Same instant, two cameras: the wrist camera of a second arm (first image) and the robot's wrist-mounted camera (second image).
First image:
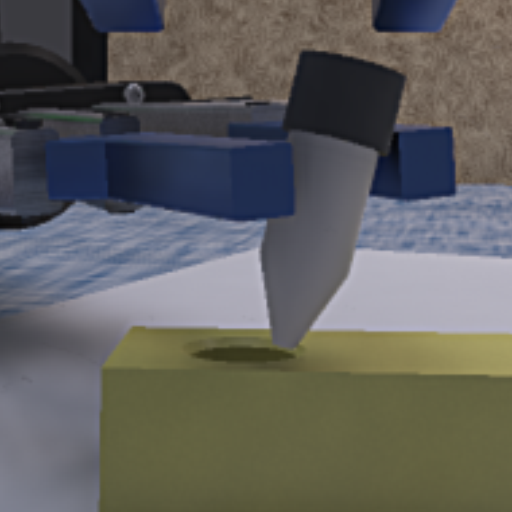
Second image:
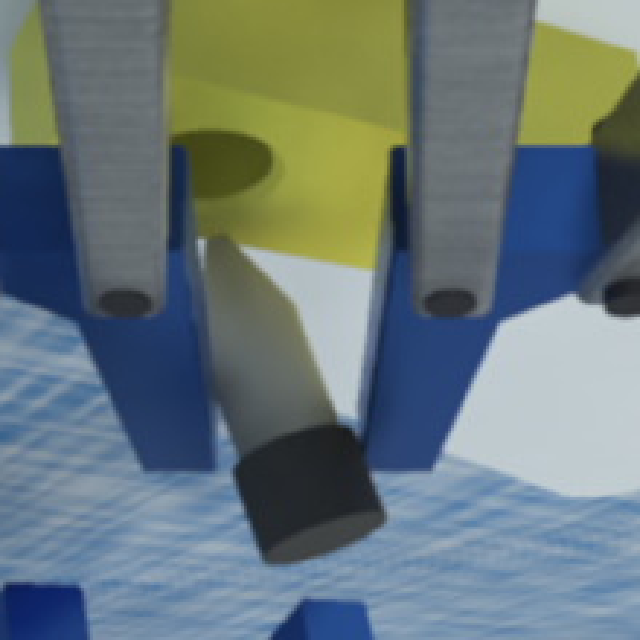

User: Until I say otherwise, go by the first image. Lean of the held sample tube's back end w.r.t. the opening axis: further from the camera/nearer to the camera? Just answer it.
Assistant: further
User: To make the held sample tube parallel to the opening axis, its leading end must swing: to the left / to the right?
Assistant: right
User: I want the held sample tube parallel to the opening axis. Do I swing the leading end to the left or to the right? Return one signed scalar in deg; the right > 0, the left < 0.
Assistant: +13
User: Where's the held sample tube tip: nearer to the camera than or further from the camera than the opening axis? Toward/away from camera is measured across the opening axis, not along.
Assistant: nearer
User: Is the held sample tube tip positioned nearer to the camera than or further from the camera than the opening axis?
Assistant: nearer
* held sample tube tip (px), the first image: (283, 346)
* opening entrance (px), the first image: (243, 349)
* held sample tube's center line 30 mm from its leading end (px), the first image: (336, 133)
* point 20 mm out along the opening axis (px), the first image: (245, 210)
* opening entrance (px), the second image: (205, 174)
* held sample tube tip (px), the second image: (216, 241)
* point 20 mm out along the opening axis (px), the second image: (216, 334)
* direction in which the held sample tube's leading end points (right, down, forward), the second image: [-0.33, -0.91, 0.25]
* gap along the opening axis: 0.25 cm
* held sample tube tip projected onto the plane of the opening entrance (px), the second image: (214, 223)
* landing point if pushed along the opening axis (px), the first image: (283, 364)
